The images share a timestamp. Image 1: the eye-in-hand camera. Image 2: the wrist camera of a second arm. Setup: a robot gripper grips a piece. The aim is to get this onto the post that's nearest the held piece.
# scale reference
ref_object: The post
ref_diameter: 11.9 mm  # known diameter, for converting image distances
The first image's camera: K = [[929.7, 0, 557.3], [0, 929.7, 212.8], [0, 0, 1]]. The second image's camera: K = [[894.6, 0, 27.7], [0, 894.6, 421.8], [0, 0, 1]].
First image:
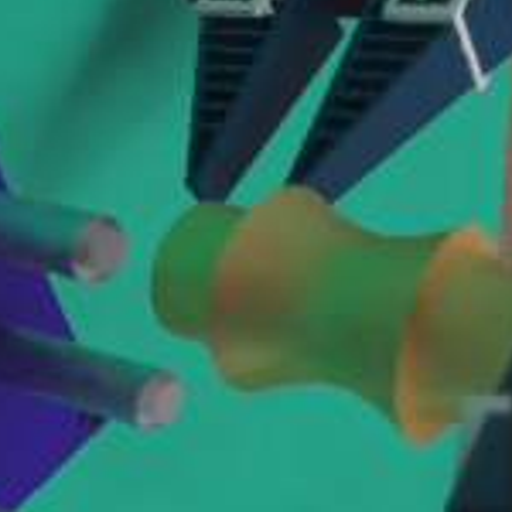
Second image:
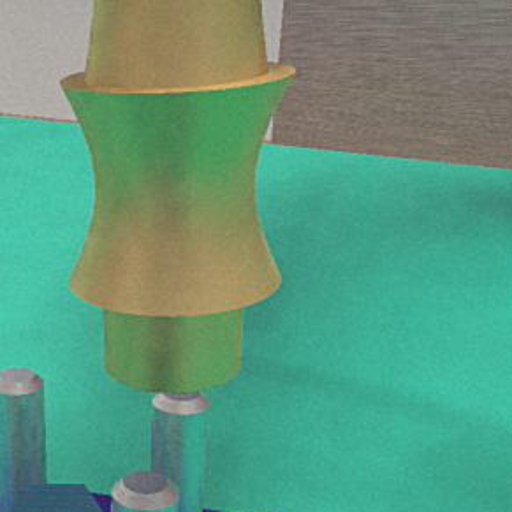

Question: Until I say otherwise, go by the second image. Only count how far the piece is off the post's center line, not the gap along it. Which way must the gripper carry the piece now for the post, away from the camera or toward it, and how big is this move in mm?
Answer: Toward the camera, 1 mm.
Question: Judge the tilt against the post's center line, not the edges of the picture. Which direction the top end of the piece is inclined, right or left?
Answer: It is inclined to the left.
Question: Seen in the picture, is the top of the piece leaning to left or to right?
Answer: left
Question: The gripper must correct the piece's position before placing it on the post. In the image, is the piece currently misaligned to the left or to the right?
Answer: To the right
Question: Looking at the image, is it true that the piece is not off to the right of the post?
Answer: No
